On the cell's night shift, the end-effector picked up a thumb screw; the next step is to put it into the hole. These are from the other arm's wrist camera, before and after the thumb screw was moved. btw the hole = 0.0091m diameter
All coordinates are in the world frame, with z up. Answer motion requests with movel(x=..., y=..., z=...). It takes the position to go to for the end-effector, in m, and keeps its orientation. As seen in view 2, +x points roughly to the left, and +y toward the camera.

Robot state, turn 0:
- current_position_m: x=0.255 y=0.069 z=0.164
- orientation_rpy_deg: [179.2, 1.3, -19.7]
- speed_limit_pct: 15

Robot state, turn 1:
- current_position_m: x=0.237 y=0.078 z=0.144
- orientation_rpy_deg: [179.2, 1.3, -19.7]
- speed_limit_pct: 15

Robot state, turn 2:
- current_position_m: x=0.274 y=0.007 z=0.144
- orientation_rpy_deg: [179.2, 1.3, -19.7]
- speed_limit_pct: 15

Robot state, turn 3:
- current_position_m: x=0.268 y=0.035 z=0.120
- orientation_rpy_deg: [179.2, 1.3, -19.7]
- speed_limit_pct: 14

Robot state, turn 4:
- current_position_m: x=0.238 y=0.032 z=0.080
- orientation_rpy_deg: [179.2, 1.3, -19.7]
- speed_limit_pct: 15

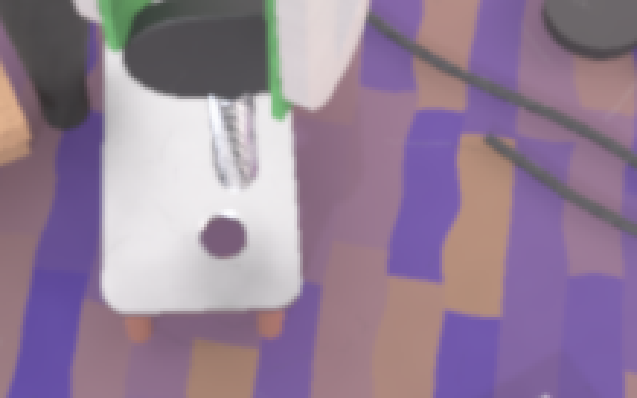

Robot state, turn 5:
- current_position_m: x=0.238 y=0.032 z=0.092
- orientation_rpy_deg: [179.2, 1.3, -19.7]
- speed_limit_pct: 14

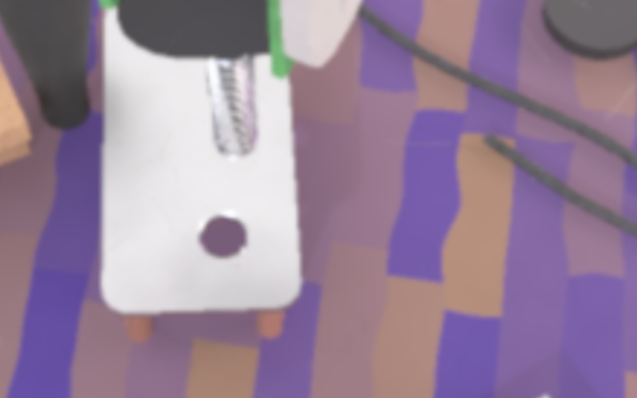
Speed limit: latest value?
14%

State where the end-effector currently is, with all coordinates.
x=0.238 y=0.032 z=0.092

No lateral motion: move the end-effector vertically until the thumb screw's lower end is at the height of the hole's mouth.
movel(x=0.238, y=0.032, z=0.066)

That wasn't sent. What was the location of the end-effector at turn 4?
x=0.238 y=0.032 z=0.080
